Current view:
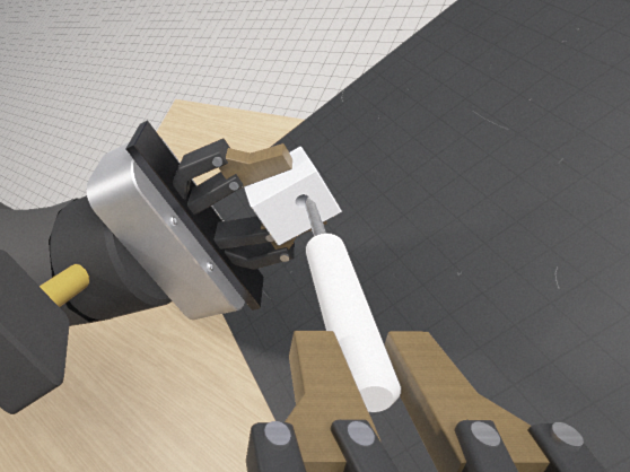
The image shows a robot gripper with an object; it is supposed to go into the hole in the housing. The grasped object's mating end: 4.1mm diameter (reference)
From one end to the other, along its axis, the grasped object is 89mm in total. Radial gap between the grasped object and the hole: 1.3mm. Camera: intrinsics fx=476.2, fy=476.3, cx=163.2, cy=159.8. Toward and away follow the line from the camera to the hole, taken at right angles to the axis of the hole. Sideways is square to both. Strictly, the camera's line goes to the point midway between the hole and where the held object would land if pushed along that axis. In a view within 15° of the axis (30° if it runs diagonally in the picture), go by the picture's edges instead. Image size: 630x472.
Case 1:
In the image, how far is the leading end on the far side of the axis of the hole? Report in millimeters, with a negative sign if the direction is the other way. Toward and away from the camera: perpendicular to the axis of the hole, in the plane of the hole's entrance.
-16

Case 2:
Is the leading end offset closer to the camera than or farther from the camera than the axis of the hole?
Closer

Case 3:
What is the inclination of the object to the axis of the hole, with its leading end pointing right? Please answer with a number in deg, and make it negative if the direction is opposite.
6

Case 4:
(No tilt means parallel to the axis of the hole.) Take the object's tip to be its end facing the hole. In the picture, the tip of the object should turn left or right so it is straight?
left

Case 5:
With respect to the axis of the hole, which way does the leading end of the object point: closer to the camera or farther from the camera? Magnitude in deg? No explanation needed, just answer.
Farther, 4°
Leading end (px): (308, 197)
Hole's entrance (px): (302, 200)
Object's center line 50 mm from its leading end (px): (335, 282)
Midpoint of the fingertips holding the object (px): (357, 345)
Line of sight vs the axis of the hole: 34°
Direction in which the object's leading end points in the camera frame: [0.11, -0.42, 0.90]
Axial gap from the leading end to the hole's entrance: 24 mm
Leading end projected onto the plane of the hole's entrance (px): (292, 170)
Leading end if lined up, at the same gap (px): (318, 231)
